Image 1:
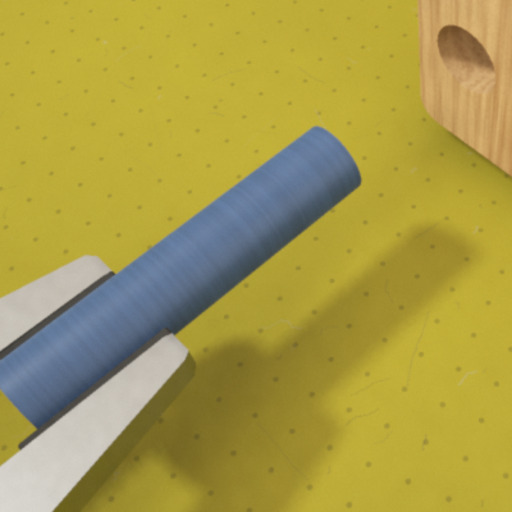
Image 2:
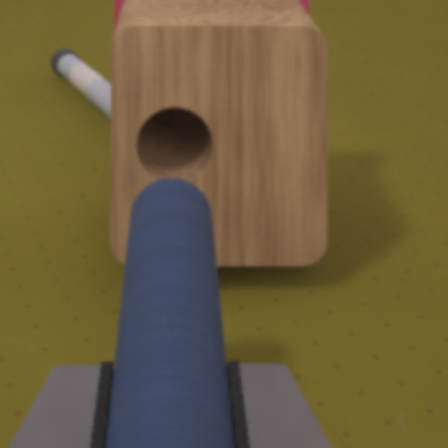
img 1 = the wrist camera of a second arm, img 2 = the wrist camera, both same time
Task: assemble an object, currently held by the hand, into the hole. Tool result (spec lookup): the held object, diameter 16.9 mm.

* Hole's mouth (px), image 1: [465, 60]
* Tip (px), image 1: [335, 157]
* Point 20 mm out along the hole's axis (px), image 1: [408, 105]
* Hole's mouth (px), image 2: [174, 145]
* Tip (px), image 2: [171, 218]
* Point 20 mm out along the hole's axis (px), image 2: [174, 176]
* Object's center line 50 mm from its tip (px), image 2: [170, 367]
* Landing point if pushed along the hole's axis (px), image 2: [171, 144]
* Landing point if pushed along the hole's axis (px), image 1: [463, 58]
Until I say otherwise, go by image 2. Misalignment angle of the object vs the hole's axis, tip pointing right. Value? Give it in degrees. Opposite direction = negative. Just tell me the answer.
0
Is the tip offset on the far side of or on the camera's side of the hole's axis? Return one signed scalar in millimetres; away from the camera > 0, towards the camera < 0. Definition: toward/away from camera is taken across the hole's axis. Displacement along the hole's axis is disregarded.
-0.2
